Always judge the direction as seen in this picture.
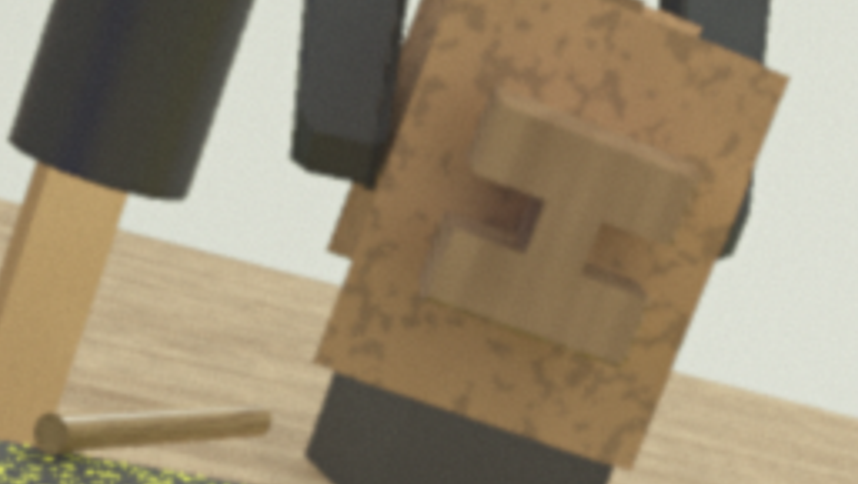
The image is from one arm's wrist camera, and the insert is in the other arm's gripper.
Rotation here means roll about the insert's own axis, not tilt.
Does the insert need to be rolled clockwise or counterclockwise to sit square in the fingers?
Counterclockwise
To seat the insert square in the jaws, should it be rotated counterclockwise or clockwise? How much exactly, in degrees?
Counterclockwise, 9°
